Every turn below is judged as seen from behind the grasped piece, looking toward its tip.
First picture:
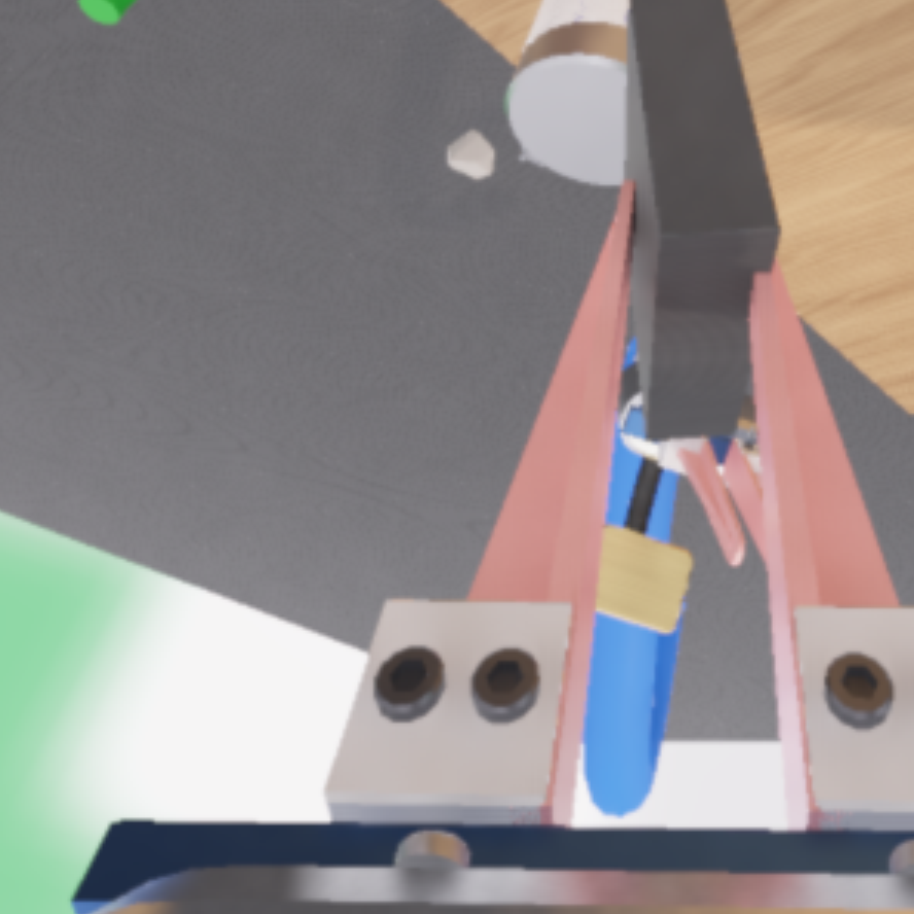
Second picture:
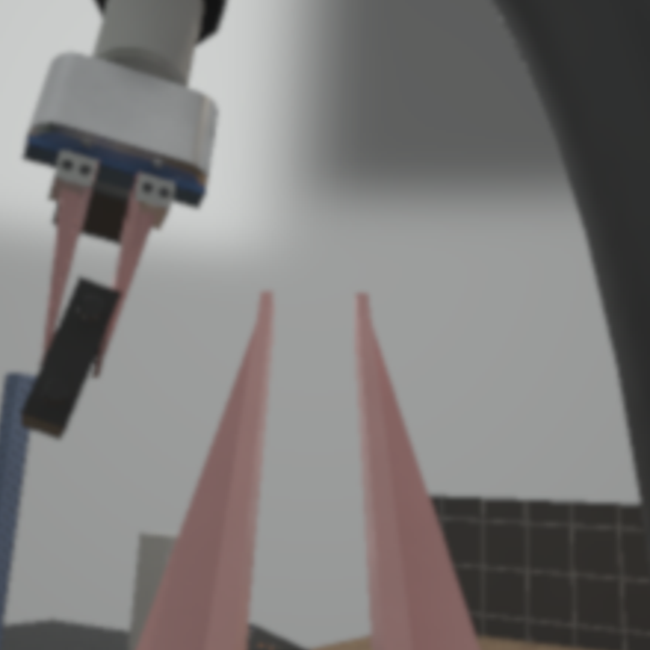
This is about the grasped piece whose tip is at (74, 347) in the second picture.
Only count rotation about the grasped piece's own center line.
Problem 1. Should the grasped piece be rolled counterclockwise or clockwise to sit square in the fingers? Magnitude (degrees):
8 degrees clockwise
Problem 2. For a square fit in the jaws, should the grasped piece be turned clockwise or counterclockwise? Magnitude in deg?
8 degrees clockwise
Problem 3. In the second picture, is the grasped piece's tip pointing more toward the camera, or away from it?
Toward
